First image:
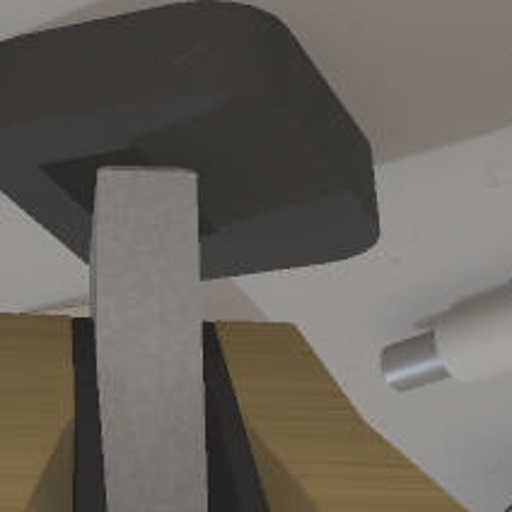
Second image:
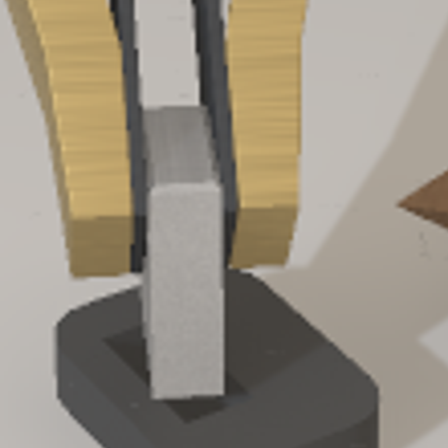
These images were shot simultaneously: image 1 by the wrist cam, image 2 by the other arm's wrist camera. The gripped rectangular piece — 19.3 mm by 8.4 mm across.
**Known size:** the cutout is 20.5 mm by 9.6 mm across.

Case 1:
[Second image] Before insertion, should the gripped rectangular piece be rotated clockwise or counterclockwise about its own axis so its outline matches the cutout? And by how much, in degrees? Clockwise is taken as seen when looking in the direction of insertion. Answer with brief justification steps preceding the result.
Across its tip, its midline runs from [153, 357] to [209, 353]
Matched to the cutout, that would run from [157, 363] to [205, 346]
So it's rolled about 26° clockwise
Answer: 26° counterclockwise

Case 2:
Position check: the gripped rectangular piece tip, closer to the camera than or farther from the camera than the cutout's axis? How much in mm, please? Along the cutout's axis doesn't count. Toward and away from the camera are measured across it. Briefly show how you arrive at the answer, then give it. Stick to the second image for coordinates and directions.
The second image: tip at [181, 355], cutout at [176, 368]
The first image: tip at [139, 208], cutout at [131, 200]
Let g be the gap along the axis, d the offset away from the second image's camera, and s the offset to the right in the second image
s ≈ 0.6 mm
In the second image it looks 1.6 mm out along the axis: 0.82 g + 0.58 d = 1.6
In the first image it looks 0.6 mm out along the axis: 0.92 g - 0.39 d + 0.05 s = 0.6
Solving: g = 1.1 mm, d = 1.2 mm
Answer: 1.2 mm farther

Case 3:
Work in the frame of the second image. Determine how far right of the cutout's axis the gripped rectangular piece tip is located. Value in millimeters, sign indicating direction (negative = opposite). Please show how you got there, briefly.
Tip at [181, 355], cutout at [176, 368]
Gap along the axis ≈ 1.1 mm
Pushed straight in, it lands at [181, 362]
Its miss has a component of 5.2 px right
Scale that way ≈ 8.22 px/mm
Offset = 5.2 / 8.22 = 0.6 mm
Answer: 0.6

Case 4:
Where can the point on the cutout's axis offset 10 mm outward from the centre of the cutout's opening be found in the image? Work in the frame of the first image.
[132, 308]

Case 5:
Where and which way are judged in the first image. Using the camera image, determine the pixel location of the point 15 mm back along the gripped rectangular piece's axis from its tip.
[141, 375]

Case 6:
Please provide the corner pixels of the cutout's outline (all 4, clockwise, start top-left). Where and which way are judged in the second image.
[101, 339], [168, 315], [254, 398], [186, 423]

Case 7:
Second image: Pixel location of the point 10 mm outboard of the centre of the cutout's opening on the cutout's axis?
[175, 299]

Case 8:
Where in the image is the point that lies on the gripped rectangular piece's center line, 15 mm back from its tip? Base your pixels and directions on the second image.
[180, 251]

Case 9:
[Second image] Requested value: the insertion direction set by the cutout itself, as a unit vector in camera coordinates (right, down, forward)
[-0.02, 0.87, 0.49]

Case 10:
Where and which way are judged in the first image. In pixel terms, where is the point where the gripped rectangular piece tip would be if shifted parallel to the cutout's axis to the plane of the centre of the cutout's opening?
[139, 196]

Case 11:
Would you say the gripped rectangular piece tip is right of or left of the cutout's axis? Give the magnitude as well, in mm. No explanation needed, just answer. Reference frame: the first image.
0.8 mm right

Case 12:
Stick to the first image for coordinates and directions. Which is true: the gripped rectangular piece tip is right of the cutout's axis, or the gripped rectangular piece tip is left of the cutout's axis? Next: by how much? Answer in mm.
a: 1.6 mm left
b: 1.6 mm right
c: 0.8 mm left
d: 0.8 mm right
d
